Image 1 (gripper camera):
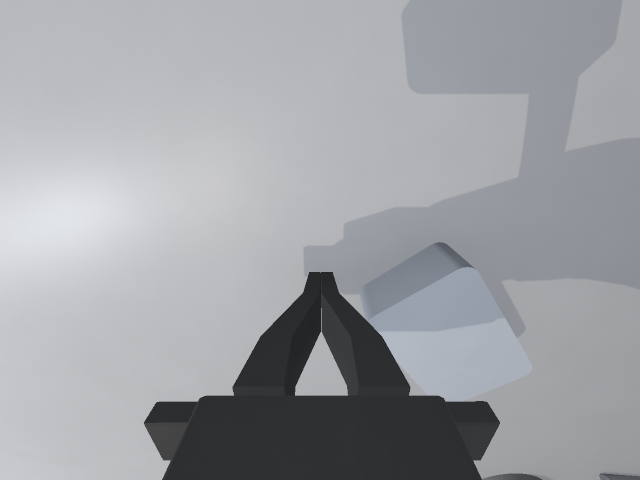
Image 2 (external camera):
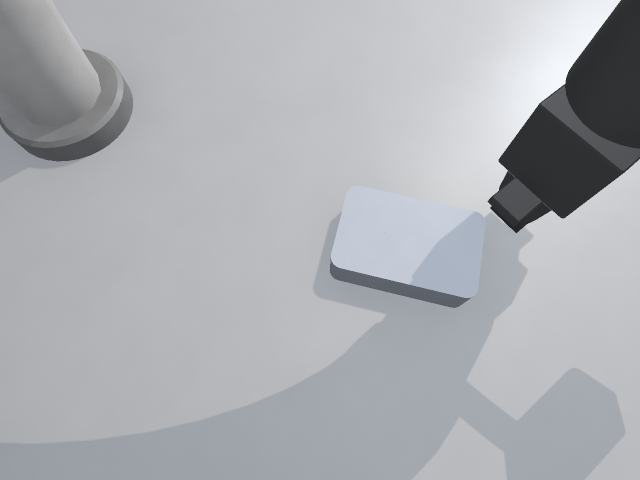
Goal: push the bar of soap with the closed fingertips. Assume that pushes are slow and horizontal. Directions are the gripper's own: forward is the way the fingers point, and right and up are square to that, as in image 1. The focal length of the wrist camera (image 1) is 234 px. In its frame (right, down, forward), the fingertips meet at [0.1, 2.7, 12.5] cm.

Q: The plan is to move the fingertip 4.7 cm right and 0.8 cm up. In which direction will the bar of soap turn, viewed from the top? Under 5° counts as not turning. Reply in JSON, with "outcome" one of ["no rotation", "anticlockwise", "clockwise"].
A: {"outcome": "clockwise"}

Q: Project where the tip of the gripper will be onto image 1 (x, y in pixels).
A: [412, 277]

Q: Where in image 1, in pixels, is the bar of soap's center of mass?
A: [442, 329]

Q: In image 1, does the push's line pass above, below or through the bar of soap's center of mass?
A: Above it

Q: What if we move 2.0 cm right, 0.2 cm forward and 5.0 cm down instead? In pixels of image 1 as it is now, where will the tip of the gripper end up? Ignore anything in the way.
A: [353, 353]

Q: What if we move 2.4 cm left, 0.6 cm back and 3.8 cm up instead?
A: [266, 229]
